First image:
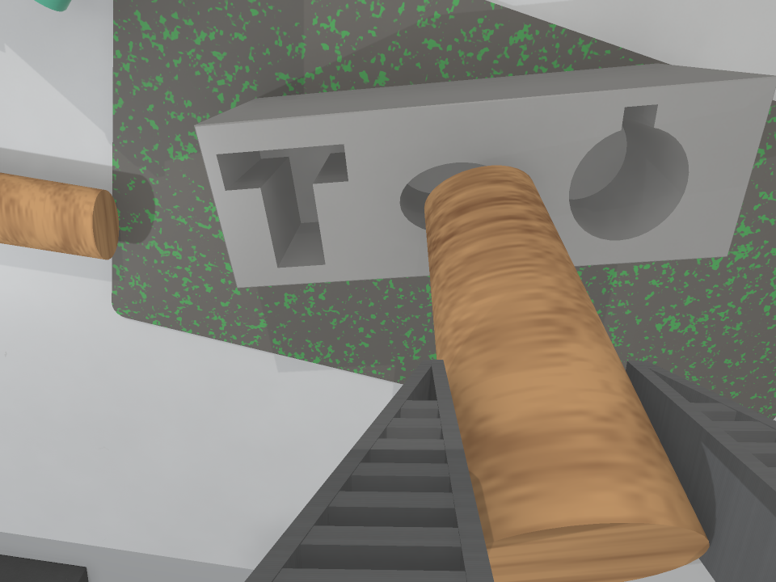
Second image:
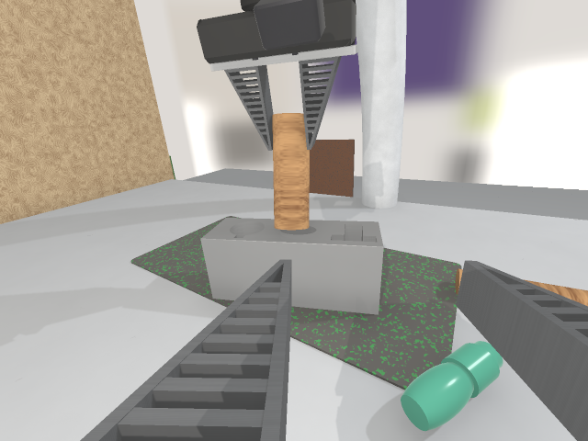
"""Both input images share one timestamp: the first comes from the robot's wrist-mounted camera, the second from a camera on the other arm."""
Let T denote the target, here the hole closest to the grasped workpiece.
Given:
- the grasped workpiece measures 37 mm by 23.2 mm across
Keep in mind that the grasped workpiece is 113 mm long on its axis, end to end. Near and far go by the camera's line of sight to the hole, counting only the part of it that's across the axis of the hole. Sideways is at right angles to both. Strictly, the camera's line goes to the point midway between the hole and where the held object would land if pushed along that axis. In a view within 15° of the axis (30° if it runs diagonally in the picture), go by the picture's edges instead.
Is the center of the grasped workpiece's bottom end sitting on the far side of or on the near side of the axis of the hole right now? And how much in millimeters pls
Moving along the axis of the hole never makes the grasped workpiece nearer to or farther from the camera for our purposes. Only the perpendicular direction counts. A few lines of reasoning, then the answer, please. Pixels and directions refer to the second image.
The second image: leading end at [291, 227], hole at [298, 229]
The first image: leading end at [478, 199], hole at [456, 199]
Let g be the gap along the axis, d the offset away from the second image's camera, and s the offset to the right in the second image
s ≈ -6.9 mm
In the second image it looks 2.8 mm out along the axis: 0.91 g + 0.4 d + 0.01 s = 2.8
In the first image it looks 2.7 mm out along the axis: 0.32 g + 0.94 d - 0.08 s = 2.7
Solving: g = 2.5 mm, d = 1.4 mm
Final answer: 1.4 mm to the far side
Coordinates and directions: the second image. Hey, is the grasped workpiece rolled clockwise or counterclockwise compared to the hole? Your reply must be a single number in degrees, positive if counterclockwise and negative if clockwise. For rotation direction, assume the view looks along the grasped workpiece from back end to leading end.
12
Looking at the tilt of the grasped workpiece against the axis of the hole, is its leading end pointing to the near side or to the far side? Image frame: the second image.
Near side
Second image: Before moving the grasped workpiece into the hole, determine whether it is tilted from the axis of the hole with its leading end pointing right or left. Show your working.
Leading end at [291, 227]
50 mm back along its center line: [291, 179]
If it were straight, that would be at [288, 181]
The difference has a component of 2.9 px right
At about 0.99 px/mm, that's 2.9 / 0.99 = 2.9 mm
Its back end leans asin(2.9 / 50) = 3° that way, so its leading end points left
Final answer: Left
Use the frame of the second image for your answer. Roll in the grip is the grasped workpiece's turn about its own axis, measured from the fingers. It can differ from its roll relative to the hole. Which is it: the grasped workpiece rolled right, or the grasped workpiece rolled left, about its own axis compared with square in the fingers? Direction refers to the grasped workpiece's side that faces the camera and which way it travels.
Right
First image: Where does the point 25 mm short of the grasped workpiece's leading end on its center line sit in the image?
[489, 240]
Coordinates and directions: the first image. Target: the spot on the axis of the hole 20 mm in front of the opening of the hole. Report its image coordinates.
[463, 219]
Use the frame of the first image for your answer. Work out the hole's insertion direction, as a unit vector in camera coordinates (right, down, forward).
[0.02, -0.48, 0.88]
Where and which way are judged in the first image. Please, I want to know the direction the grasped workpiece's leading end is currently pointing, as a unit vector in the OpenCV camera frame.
[0.02, -0.63, 0.77]
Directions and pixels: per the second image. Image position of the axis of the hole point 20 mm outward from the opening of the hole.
[297, 212]
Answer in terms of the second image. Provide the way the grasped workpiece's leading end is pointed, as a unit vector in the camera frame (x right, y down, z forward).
[0.00, 0.98, 0.20]
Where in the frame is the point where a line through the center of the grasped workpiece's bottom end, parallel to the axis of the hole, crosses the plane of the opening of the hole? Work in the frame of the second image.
[291, 229]
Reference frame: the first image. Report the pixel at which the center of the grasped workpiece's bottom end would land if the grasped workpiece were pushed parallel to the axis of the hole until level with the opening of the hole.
[476, 197]
